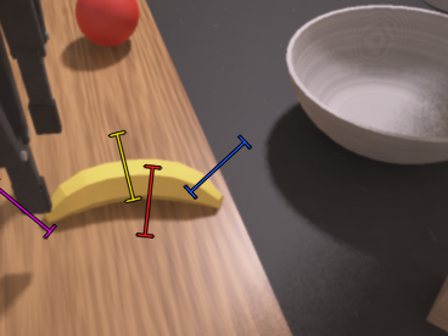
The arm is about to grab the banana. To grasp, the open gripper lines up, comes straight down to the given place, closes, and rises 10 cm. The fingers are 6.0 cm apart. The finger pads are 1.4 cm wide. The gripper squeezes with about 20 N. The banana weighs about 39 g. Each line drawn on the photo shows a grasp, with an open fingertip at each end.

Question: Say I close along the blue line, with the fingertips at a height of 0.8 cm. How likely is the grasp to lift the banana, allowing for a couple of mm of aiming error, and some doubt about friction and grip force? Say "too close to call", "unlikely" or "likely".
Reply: unlikely
